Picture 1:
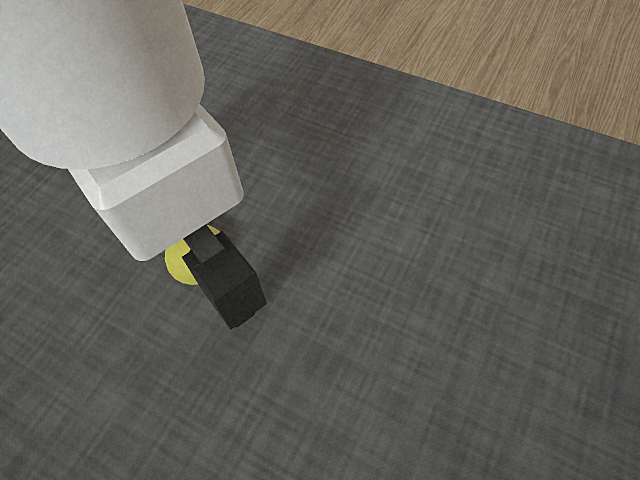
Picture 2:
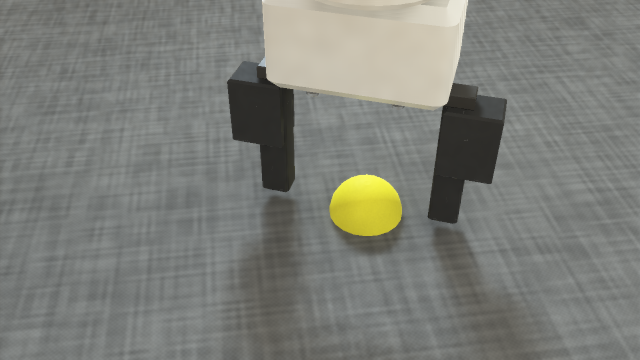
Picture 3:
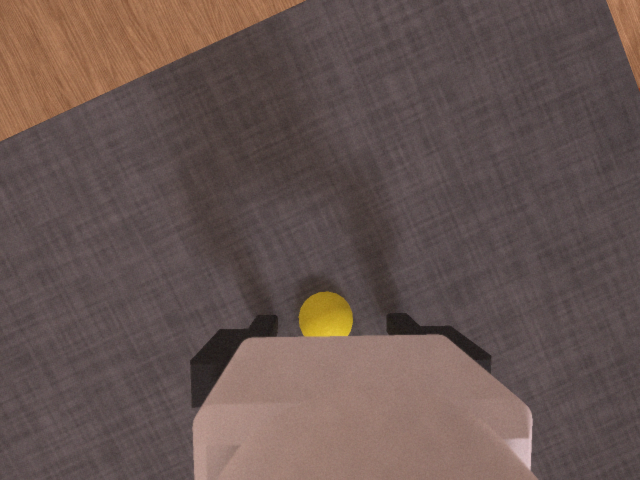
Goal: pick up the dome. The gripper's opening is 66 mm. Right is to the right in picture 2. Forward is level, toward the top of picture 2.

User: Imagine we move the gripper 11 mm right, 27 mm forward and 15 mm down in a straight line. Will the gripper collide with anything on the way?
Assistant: Yes.
